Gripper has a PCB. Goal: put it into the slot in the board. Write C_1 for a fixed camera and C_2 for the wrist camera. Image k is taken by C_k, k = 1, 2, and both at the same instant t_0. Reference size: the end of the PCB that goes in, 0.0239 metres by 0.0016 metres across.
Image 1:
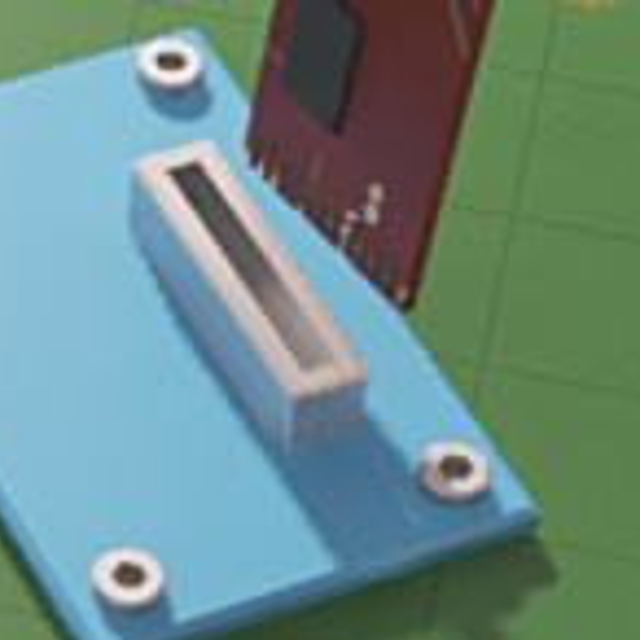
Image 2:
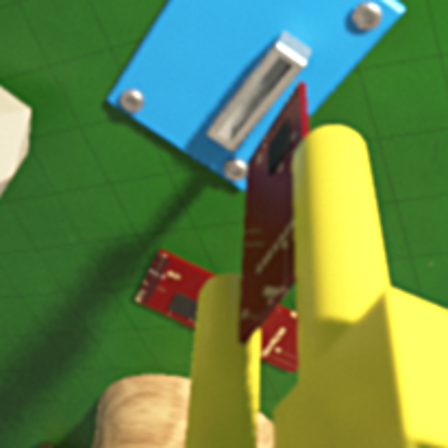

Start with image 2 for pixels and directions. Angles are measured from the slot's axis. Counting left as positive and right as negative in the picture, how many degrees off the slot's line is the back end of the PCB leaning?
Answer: -11°

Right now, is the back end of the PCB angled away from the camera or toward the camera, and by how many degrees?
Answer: Toward the camera, 4 degrees

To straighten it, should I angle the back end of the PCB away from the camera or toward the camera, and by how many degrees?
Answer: Away from the camera, 4 degrees

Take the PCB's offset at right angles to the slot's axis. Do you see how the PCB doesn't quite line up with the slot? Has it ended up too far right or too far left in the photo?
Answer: It's ended up too far right.

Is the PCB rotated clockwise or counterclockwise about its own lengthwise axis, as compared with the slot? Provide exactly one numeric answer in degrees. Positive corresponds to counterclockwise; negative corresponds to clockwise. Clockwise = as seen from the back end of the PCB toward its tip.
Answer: +5

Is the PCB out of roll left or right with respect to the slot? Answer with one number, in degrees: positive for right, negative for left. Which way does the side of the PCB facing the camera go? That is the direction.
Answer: -5

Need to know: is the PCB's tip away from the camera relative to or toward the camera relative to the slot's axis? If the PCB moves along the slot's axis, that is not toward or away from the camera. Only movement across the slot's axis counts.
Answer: Away
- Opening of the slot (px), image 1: [250, 263]
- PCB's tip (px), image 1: [325, 234]
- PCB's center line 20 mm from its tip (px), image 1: [375, 28]
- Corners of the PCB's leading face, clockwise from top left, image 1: [239, 159], [254, 155], [414, 312], [398, 316]
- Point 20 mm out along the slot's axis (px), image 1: [275, 84]
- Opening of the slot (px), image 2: [253, 101]
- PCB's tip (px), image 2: [275, 123]
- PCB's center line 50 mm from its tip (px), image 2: [275, 282]
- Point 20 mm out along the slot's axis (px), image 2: [231, 151]
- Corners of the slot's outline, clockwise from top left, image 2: [279, 56], [292, 65], [229, 142], [217, 134]
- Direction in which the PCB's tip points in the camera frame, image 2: [0.00, -0.63, 0.78]
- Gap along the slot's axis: 1.4 mm
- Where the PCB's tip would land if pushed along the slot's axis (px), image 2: [276, 119]
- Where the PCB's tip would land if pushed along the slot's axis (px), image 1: [323, 246]

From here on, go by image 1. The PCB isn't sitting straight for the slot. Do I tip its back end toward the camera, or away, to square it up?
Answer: Toward
